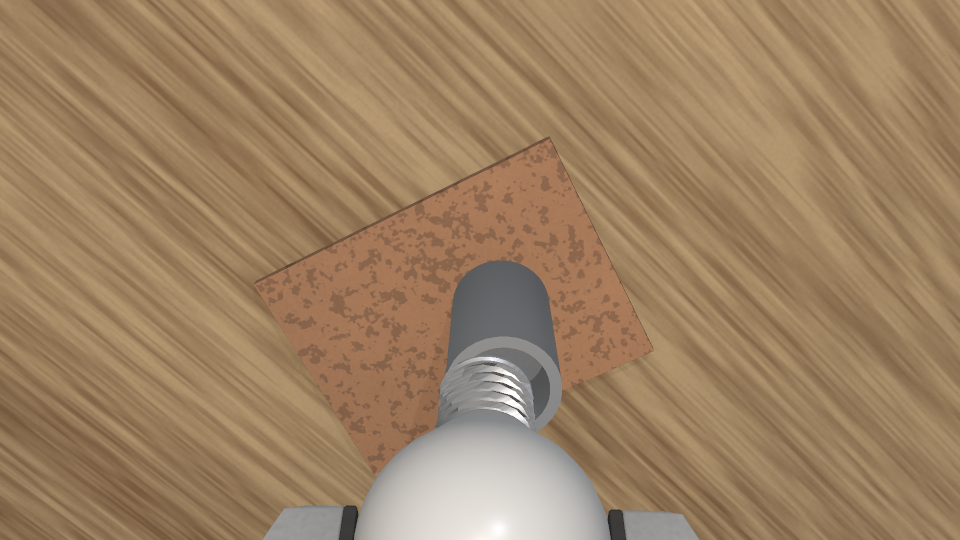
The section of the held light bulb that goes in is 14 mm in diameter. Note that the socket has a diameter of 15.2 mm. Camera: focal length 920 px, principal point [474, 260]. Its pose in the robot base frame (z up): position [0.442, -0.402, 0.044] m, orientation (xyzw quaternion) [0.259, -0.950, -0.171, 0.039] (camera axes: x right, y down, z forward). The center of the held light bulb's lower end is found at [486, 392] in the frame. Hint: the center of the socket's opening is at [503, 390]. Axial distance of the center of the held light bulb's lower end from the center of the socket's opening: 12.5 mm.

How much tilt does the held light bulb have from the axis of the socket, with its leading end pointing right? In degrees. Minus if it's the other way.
1

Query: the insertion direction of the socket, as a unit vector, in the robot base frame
[0.00, 0.00, -1.00]

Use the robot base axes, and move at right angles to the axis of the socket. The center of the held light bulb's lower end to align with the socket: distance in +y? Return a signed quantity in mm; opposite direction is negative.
4.0

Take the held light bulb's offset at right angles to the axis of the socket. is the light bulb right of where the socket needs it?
no

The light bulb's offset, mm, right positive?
-2.6 mm

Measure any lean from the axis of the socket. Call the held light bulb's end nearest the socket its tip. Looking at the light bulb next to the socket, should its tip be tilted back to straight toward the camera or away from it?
Its tip should be tilted back away from the camera.

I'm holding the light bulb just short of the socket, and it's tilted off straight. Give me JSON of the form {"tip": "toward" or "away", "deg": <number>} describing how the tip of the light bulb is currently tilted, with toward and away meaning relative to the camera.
{"tip": "toward", "deg": 7}

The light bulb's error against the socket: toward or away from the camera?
Toward

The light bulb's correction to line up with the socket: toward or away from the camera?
Away

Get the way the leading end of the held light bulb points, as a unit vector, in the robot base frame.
[0.05, -0.11, -0.99]

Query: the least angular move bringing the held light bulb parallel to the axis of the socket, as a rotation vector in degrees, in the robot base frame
[6, 3, 0]
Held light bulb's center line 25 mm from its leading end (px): [483, 510]
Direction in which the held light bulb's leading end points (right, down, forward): [0.03, -0.45, 0.89]
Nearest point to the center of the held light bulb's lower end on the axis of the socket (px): [504, 430]
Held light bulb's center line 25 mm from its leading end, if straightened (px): [485, 491]
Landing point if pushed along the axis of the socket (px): [486, 355]
